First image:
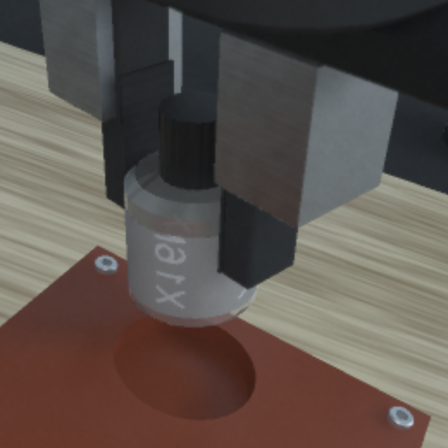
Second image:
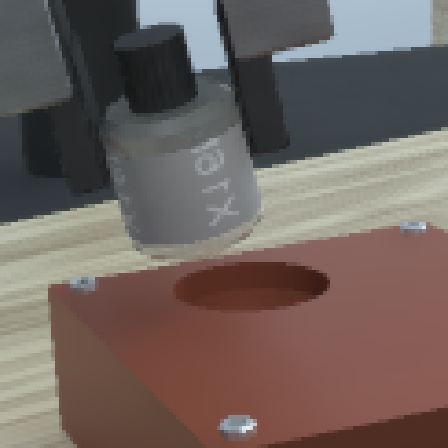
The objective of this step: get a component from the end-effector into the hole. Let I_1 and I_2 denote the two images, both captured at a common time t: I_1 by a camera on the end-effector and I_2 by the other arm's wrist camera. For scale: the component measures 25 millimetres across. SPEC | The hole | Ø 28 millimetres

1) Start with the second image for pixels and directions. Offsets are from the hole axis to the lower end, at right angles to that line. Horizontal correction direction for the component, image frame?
right
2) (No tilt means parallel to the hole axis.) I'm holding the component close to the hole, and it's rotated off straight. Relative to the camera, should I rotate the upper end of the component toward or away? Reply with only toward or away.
away
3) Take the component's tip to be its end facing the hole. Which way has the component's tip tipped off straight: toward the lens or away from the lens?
Away from the lens, by 8°.
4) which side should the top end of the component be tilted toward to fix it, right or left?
right
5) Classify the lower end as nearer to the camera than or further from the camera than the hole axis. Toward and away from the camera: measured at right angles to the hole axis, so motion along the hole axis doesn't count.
Further
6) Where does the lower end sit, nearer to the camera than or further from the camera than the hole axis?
Further
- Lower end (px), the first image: (192,293)
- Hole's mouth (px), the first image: (185,363)
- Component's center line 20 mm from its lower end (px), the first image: (194,204)
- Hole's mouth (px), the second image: (251,285)
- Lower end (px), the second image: (198,233)
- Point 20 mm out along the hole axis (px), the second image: (245,177)
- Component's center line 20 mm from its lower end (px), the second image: (172,134)
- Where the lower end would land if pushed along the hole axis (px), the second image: (201,276)
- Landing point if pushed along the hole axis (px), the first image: (183,323)
